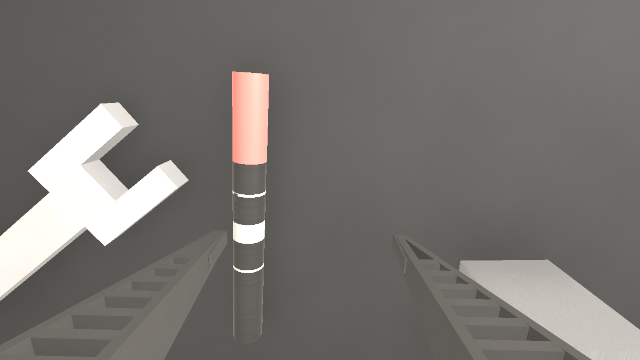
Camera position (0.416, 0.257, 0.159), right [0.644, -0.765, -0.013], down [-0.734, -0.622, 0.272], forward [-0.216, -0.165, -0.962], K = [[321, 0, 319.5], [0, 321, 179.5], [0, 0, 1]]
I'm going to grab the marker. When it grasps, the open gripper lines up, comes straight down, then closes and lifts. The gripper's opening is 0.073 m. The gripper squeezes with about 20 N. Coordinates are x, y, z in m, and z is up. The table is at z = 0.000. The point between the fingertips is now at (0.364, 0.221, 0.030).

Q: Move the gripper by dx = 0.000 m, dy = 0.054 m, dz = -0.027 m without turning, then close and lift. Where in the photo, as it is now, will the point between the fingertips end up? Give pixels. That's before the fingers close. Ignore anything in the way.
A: (229, 149)

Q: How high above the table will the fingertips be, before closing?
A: 0.003 m

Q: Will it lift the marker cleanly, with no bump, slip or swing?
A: Yes.

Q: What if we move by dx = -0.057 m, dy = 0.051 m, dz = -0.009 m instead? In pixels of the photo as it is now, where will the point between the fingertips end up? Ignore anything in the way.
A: (152, 250)

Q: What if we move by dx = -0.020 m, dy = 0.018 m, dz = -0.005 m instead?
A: (252, 241)

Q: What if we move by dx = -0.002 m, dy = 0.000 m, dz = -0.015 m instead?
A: (308, 227)

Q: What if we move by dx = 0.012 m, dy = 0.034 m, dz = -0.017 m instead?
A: (272, 161)
